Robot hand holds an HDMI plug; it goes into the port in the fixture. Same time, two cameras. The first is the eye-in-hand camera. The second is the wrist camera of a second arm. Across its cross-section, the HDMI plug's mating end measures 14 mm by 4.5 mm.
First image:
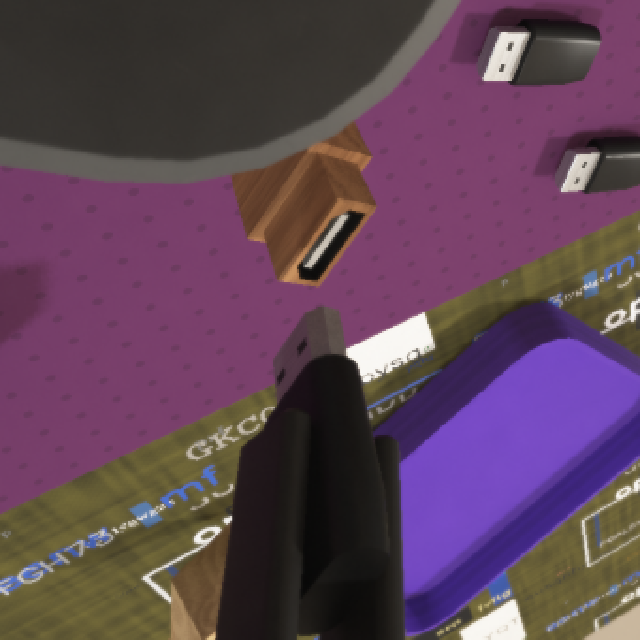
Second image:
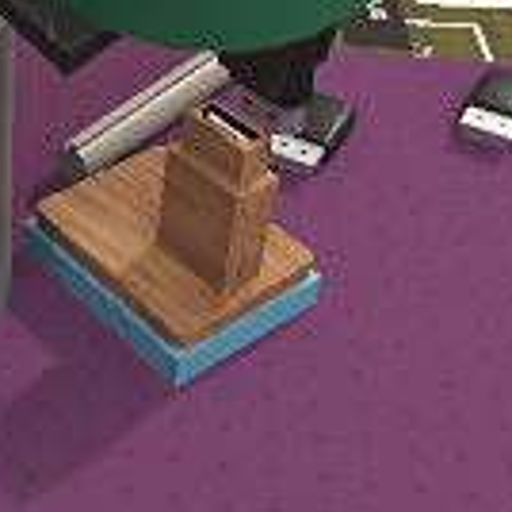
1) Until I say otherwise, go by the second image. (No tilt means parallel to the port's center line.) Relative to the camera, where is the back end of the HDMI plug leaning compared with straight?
Toward the camera

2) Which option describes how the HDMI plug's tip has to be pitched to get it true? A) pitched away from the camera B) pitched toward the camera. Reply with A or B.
B

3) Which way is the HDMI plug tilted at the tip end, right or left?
Right

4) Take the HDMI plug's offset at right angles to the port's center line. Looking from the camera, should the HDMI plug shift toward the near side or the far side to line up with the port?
Far side

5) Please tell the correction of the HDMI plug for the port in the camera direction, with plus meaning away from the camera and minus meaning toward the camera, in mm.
+7 mm

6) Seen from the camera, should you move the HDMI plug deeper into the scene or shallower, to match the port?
Deeper

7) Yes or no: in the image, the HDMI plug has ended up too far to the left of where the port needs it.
No

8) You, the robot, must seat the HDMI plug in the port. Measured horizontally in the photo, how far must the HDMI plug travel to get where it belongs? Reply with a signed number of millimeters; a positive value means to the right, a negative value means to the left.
-8 mm

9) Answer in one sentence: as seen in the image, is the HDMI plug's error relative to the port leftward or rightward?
Its error is rightward.
